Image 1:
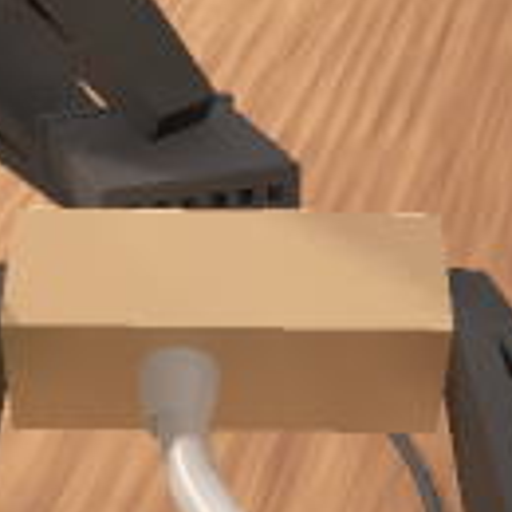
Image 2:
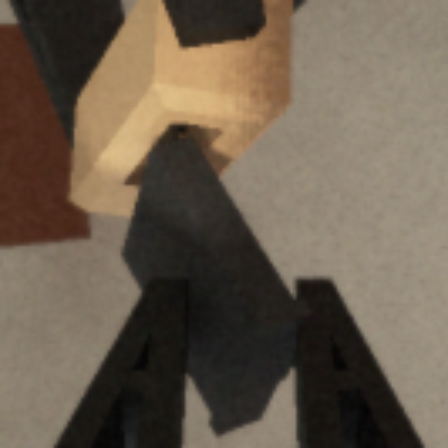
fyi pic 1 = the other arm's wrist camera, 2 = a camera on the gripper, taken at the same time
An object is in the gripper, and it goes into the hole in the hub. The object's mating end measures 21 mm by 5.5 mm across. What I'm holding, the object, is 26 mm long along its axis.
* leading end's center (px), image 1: (204, 202)
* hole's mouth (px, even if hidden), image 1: (184, 242)
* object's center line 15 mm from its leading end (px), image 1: (161, 157)
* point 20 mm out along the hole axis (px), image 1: (190, 104)
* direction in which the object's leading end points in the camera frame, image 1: [0.35, 0.29, -0.89]
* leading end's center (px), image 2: (154, 197)
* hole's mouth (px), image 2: (170, 158)
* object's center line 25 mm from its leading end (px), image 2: (259, 373)
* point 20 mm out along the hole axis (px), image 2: (162, 327)
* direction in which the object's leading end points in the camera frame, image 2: [-0.49, -0.75, 0.46]
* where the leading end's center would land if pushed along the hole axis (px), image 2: (156, 162)
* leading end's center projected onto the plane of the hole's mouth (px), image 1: (203, 234)
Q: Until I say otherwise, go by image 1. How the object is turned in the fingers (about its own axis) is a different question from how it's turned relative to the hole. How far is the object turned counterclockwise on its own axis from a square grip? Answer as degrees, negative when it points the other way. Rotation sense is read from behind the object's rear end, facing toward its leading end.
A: -14
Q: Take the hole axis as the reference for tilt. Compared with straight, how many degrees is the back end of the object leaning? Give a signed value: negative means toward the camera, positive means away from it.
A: +27°
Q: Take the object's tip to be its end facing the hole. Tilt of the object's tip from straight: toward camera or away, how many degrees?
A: Toward, 27°
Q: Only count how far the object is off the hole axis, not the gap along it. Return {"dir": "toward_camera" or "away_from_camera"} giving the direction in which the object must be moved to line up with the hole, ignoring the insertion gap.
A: {"dir": "away_from_camera"}
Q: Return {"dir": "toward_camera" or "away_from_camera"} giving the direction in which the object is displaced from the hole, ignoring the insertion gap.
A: {"dir": "toward_camera"}
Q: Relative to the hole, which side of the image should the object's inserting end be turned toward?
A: Left
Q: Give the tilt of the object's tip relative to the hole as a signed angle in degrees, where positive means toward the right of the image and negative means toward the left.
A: +18°
